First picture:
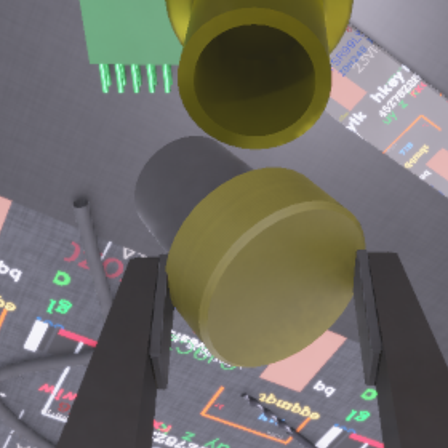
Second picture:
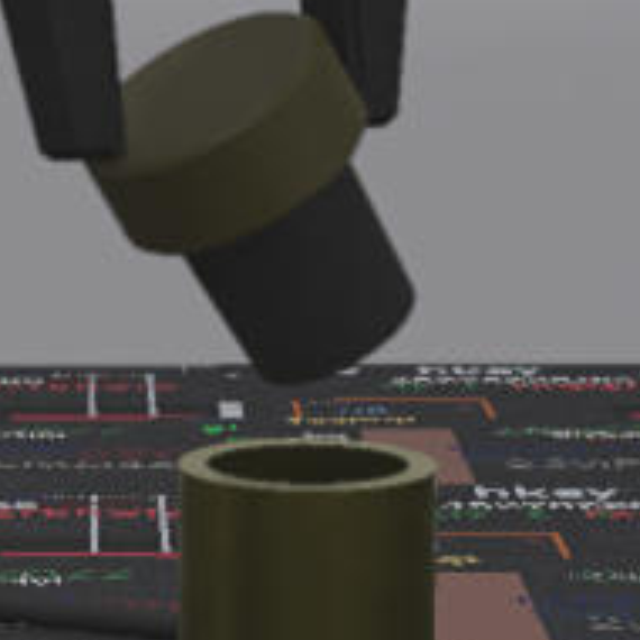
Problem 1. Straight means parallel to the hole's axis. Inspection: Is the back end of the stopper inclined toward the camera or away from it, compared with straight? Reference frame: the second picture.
The back end is inclined 20° toward the camera.
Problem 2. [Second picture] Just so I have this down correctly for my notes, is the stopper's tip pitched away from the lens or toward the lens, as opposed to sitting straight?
Away
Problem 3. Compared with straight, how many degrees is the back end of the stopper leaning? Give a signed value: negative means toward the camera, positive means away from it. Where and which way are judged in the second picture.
-20°
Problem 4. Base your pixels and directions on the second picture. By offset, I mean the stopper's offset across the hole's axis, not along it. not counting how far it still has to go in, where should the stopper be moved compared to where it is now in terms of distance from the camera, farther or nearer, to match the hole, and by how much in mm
nearer, 21.3 mm
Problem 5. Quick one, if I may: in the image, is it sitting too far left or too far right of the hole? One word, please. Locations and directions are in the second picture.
right
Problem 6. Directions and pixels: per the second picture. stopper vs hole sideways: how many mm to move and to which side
3.2 mm, left
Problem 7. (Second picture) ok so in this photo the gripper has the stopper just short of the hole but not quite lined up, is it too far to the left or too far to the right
too far to the right
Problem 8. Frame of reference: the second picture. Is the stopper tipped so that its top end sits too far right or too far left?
left
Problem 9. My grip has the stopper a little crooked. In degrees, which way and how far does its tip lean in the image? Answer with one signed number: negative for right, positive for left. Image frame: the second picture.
-27°
